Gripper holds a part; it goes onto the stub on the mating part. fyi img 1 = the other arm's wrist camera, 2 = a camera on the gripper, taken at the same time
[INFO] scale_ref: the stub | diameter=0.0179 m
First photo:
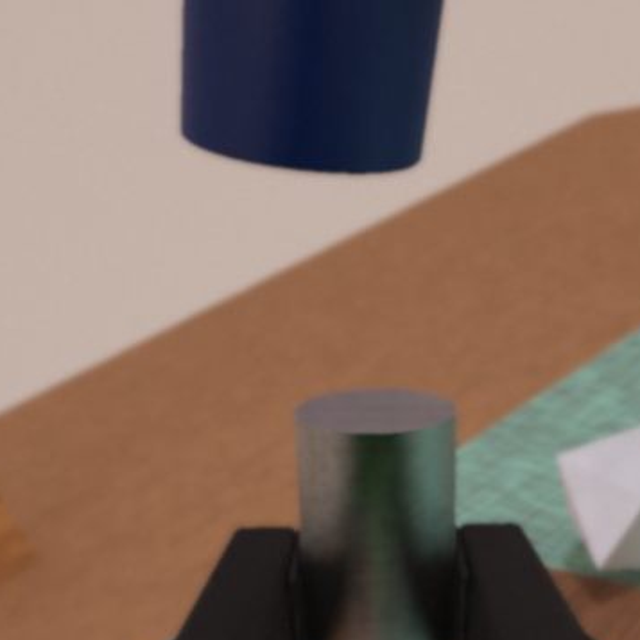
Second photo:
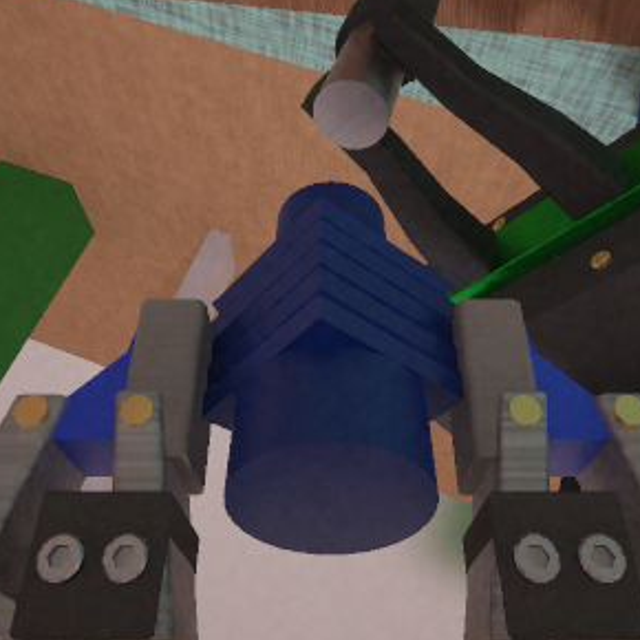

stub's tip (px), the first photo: [375, 409]
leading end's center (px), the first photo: [302, 145]
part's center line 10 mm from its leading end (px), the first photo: [312, 28]
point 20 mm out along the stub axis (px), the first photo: [372, 224]
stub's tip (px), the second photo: [350, 115]
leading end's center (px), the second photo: [330, 224]
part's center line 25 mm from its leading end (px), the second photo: [331, 312]
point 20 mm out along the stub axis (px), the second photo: [330, 162]
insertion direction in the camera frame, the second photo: [0.23, -0.60, 0.77]
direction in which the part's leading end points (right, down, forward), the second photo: [0.00, -0.63, 0.78]
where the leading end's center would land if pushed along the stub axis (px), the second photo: [357, 153]
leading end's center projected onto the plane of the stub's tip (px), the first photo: [314, 432]
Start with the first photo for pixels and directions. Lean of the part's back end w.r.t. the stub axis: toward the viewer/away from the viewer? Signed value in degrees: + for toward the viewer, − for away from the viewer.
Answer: 11
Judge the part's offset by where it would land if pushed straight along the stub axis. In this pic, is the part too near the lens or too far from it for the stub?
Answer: Too near
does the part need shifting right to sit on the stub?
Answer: yes
